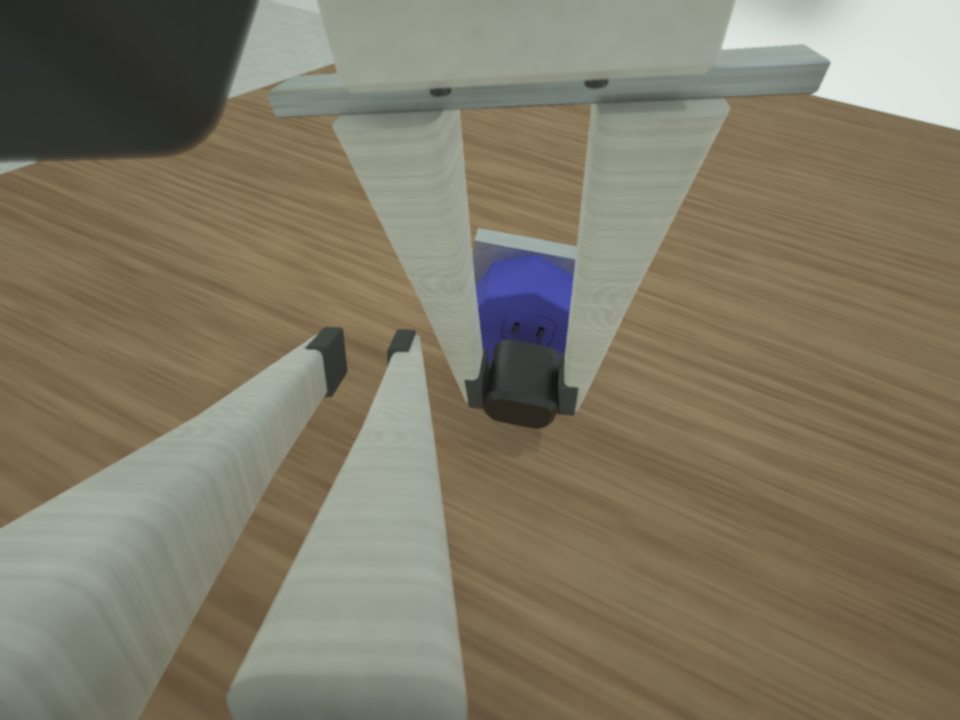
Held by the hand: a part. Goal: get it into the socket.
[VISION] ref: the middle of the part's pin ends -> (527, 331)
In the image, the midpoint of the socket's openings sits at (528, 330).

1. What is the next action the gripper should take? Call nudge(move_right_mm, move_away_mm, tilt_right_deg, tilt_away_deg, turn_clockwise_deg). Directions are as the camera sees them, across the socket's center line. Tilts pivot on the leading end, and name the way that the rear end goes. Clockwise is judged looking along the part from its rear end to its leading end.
nudge(0.0, 0.0, 0, 0, 0)
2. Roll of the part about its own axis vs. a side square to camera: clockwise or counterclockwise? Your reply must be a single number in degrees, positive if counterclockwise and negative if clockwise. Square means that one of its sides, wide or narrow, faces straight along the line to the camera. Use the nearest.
-8
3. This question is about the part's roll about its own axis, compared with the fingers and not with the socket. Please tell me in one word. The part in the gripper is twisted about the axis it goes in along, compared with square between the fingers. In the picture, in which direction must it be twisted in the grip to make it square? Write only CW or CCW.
CCW
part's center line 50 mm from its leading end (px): (519, 411)
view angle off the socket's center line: 44 degrees
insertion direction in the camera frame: [0.15, -0.74, 0.66]
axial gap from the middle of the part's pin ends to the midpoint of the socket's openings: 0.8 mm
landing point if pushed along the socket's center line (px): (527, 330)
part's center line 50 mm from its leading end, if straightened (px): (519, 411)
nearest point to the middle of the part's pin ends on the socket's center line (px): (527, 331)
